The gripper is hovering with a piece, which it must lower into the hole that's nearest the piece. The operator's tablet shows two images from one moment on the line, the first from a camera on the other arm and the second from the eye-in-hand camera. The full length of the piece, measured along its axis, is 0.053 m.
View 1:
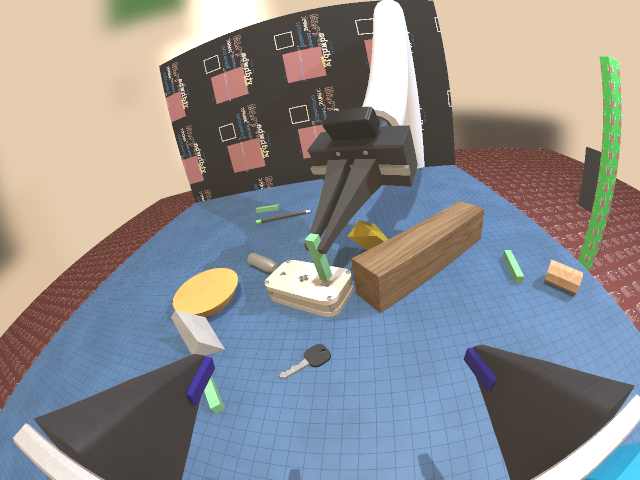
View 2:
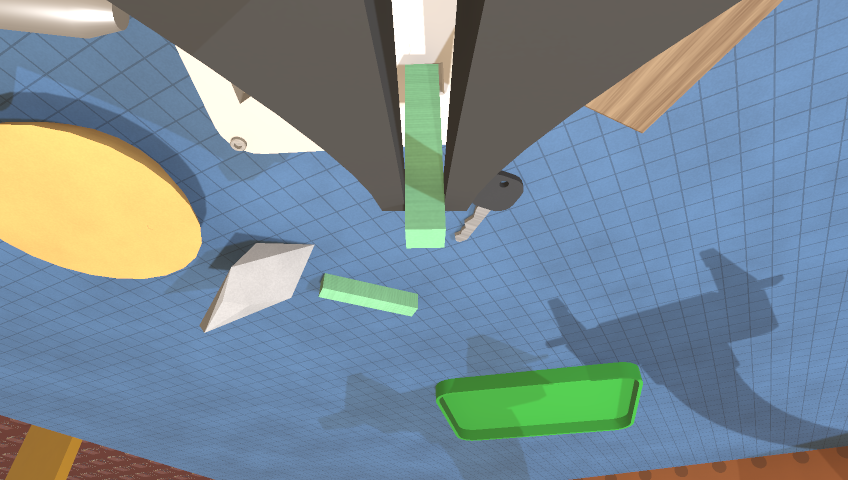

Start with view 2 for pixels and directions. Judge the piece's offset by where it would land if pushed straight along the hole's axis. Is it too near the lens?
Yes
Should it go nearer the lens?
No
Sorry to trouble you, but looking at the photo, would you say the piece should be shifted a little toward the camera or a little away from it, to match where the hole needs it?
away
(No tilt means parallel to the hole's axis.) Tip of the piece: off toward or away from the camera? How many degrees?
Toward, 10.5°
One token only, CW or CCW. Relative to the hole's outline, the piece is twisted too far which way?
CW
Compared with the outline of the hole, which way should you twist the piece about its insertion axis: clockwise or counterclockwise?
Twist it counterclockwise.
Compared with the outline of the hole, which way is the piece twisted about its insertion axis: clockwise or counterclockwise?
It's twisted clockwise.
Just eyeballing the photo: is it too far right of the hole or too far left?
It's too far left.
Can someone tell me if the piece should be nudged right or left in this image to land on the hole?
It should be nudged right.
